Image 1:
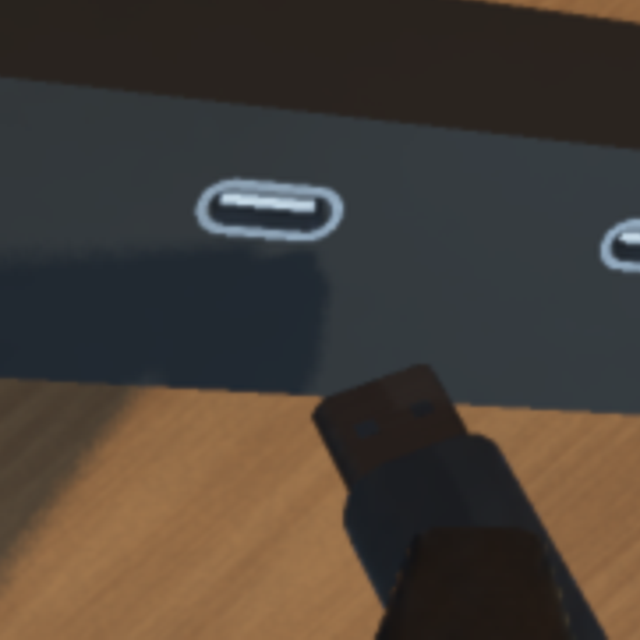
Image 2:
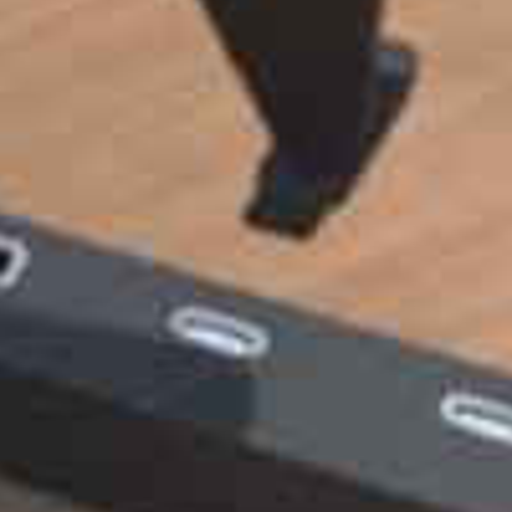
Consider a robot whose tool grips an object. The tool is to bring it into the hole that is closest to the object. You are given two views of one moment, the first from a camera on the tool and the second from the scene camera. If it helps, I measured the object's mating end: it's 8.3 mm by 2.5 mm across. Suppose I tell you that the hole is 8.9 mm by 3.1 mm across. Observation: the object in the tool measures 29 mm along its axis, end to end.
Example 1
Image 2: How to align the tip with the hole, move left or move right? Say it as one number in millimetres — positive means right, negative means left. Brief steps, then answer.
Tip at (275, 228), hole at (218, 332)
Gap along the axis ≈ 17.2 mm
Pushed straight in, it lands at (248, 341)
Its miss has a component of 31.4 px right
Scale that way ≈ 9.16 px/mm
Offset = 31.4 / 9.16 = 3.4 mm
Final answer: -3.4

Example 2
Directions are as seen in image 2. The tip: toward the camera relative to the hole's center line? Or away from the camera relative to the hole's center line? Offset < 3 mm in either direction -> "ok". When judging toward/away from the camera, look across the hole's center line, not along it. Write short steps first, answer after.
Image 2: tip at (275, 228), hole at (218, 332)
Image 1: tip at (371, 391), hole at (270, 210)
Let g be the gap along the axis, d the offset away from image 2's camera, and s the offset to the right in image 2
s ≈ 3.4 mm
In image 2 it looks 12.4 mm out along the axis: 0.74 g + 0.67 d = 12.4
In image 1 it looks 12.4 mm out along the axis: 0.65 g - 0.71 d + 0.27 s = 12.4
Solving: g = 17.2 mm, d = -0.5 mm
Final answer: ok

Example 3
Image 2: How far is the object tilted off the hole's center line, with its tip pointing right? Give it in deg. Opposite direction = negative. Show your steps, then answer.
Tip at (275, 228)
20 mm back along its center line: (345, 111)
If it were straight, that would be at (309, 88)
The difference has a component of 41.0 px right
At about 9.75 px/mm, that's 41.0 / 9.75 = 4.2 mm
Its tail end leans asin(4.2 / 20) = 12° that way, so its tip points left
Final answer: -12

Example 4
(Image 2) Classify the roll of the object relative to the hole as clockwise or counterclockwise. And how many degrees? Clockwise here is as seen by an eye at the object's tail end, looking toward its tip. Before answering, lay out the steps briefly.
Across its tip, its midline runs from (239, 219) to (311, 237)
Matched to the hole, that would run from (241, 211) to (310, 245)
So it's rolled about 18° counterclockwise
Final answer: Counterclockwise, 18°

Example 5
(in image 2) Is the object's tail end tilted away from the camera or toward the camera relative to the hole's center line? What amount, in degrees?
Toward, 5°
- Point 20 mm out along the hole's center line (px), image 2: (249, 199)
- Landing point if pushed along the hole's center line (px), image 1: (318, 214)

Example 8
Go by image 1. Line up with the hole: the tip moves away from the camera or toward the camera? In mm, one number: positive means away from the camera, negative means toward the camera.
-1.7
